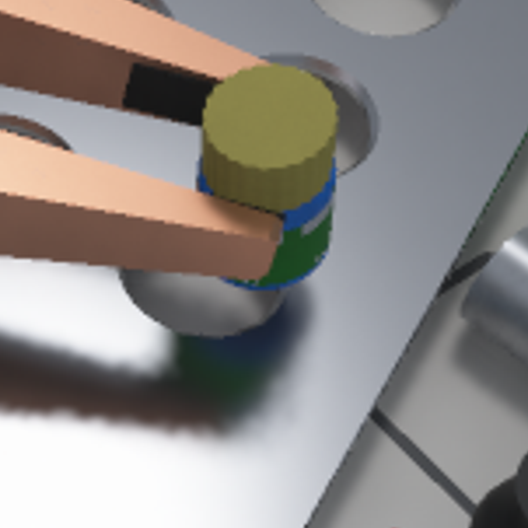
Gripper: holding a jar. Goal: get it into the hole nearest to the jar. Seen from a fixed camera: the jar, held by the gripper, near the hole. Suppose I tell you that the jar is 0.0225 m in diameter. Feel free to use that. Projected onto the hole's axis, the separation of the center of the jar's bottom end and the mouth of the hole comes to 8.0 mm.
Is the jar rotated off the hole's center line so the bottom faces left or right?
right
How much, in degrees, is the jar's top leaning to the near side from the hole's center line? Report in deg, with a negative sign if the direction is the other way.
5
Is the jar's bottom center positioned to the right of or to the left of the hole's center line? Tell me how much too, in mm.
right, 8.4 mm
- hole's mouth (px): (202, 268)
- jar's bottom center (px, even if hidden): (262, 243)
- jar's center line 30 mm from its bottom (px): (268, 133)
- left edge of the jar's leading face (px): (208, 234)
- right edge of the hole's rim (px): (280, 288)
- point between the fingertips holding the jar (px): (293, 183)
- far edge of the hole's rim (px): (220, 209)
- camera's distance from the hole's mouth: 55.6 cm
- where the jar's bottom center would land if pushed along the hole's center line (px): (253, 272)
